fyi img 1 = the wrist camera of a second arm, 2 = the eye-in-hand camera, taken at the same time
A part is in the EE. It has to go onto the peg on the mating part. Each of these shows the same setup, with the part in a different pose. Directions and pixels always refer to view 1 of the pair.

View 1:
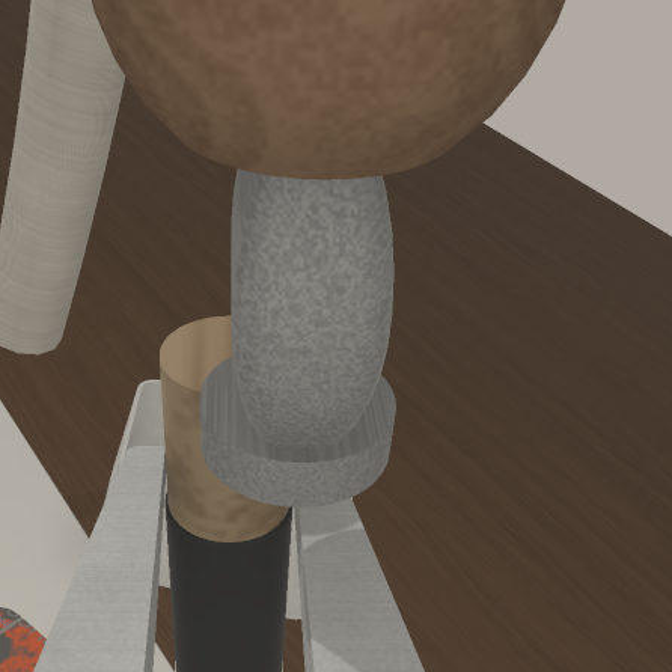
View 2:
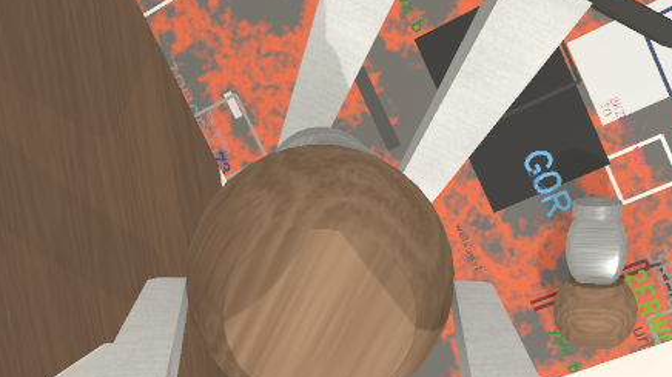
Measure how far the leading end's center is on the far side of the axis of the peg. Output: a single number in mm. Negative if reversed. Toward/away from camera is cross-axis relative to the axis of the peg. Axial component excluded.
-24

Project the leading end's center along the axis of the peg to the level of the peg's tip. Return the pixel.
[294, 443]

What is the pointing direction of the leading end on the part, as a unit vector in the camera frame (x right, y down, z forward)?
[0.00, 0.77, 0.64]

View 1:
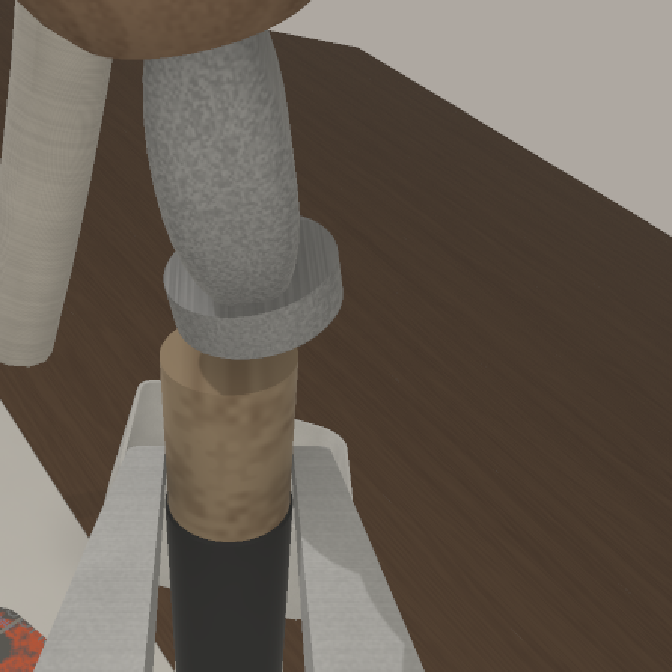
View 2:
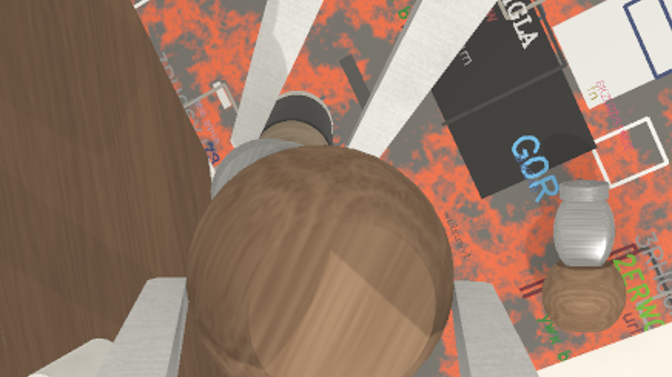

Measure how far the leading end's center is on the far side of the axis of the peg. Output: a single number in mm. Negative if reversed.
2

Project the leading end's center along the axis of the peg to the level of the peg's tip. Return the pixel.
[257, 347]

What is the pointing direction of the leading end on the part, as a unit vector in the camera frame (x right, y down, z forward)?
[0.19, 0.69, 0.69]

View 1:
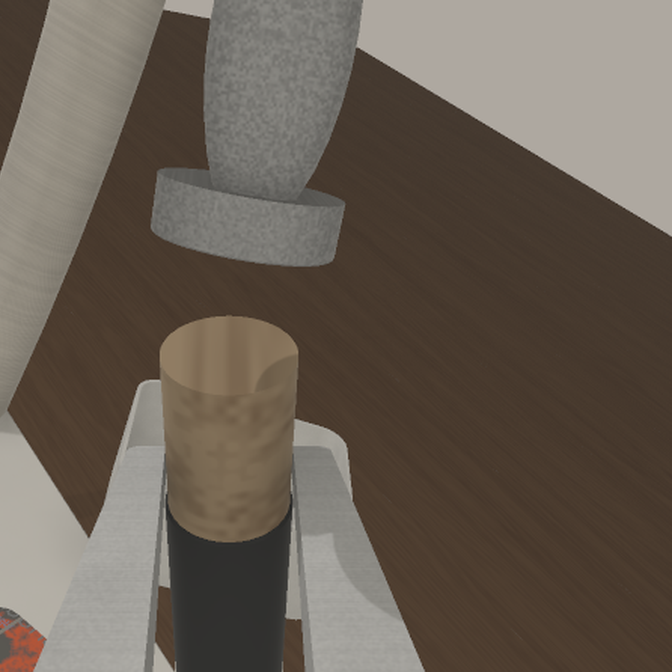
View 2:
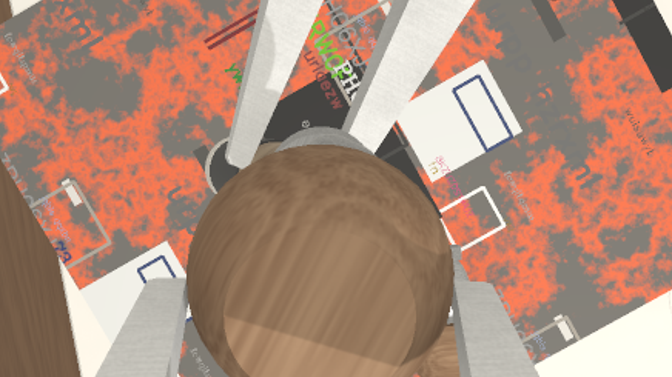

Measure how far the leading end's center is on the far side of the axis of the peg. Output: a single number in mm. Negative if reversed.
-3

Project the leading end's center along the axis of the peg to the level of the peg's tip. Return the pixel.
[241, 362]

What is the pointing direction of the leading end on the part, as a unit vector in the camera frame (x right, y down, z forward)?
[-0.16, 0.91, 0.37]

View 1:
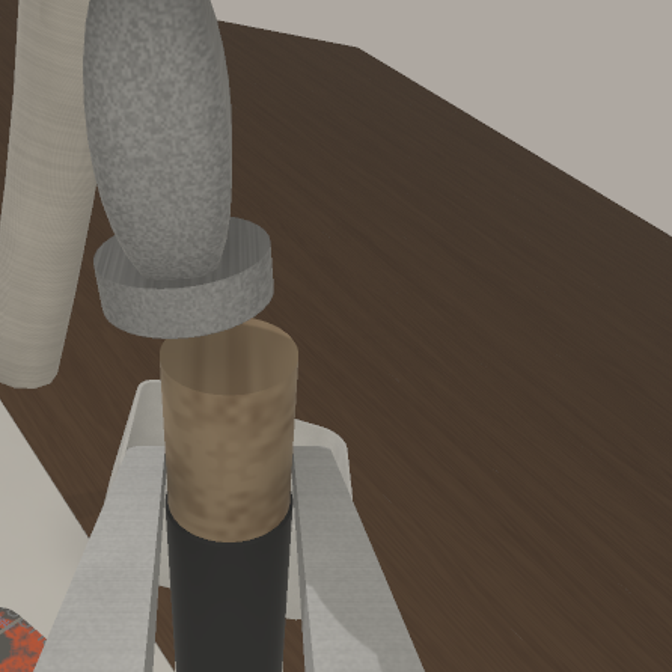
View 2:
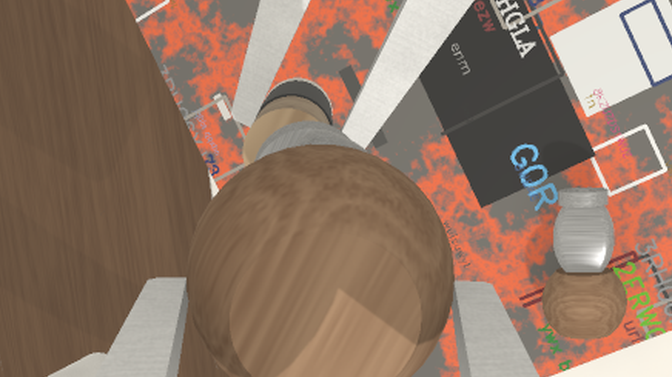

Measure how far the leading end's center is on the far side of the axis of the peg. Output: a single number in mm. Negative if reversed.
1

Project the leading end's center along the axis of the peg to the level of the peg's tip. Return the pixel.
[189, 350]

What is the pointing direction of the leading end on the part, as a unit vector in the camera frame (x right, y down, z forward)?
[0.09, 0.81, 0.58]
